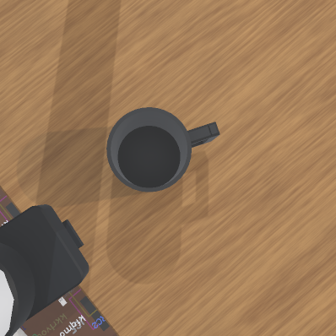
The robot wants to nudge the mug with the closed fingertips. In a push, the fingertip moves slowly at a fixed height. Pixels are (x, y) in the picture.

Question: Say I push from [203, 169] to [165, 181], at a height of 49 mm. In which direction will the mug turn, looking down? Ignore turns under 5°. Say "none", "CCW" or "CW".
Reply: CW
